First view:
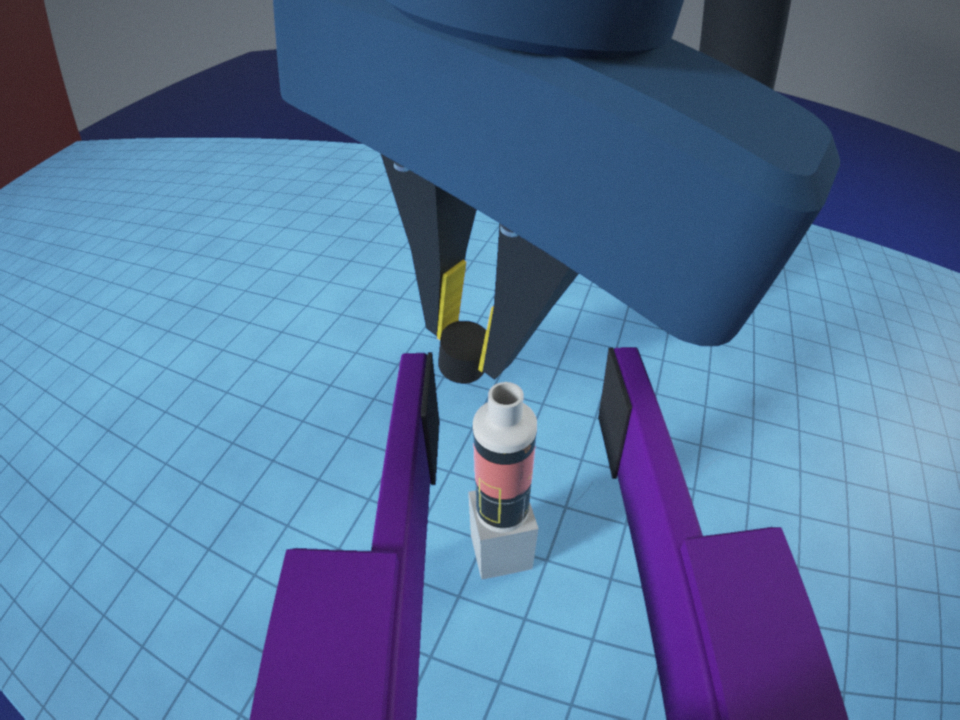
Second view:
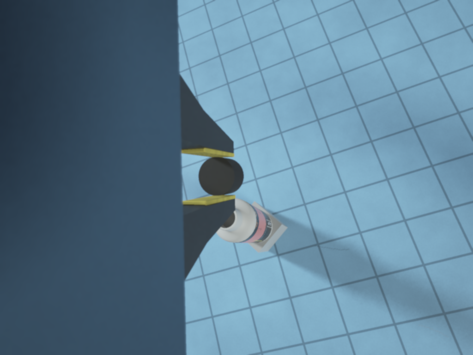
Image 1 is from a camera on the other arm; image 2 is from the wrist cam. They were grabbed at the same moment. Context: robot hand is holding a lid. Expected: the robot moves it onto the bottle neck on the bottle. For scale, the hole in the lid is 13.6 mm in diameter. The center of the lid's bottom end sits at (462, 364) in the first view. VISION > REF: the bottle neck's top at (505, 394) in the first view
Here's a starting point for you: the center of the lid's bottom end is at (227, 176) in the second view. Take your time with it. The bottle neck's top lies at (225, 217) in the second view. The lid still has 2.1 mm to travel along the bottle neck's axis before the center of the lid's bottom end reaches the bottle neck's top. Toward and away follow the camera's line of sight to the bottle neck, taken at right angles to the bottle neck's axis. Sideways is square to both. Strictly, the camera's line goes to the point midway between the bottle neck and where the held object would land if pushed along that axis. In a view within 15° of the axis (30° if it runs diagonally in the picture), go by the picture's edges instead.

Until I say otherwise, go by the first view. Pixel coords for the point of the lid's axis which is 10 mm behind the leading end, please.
(464, 347)
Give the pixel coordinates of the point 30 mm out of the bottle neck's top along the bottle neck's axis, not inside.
(507, 328)
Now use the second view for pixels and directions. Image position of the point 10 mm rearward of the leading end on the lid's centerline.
(219, 176)
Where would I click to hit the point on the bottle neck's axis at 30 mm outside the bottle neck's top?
(203, 211)
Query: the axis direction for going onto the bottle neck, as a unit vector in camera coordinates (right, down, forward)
[0.26, 0.21, 0.94]
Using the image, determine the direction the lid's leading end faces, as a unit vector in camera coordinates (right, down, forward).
[0.32, -0.01, 0.95]
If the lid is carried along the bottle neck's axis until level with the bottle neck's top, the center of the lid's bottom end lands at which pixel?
(228, 177)
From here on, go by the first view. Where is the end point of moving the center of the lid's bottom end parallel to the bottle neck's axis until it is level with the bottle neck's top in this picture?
(462, 368)
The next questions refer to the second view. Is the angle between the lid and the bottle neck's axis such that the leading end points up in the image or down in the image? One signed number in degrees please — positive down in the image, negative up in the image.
-13
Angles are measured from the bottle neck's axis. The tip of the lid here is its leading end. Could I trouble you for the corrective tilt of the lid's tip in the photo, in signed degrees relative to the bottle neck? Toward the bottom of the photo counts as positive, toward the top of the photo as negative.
+13°
